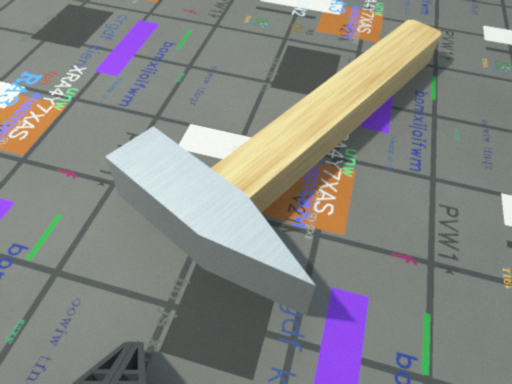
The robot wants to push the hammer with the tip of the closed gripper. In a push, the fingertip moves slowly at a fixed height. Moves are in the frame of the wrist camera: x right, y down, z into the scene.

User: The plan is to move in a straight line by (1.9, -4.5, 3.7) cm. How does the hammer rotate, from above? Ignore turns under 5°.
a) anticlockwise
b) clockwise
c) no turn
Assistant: c

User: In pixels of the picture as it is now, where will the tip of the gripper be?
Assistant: (200, 218)
